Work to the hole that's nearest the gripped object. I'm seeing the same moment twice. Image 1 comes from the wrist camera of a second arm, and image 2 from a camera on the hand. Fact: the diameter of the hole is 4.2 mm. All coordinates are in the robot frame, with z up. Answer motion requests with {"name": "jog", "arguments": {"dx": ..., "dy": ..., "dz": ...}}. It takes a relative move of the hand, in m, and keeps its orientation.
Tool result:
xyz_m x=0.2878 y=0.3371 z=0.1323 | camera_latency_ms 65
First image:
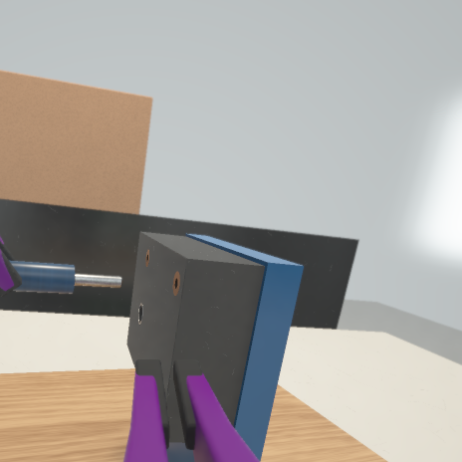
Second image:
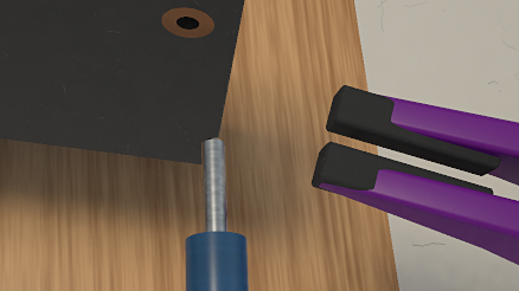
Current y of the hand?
0.3371
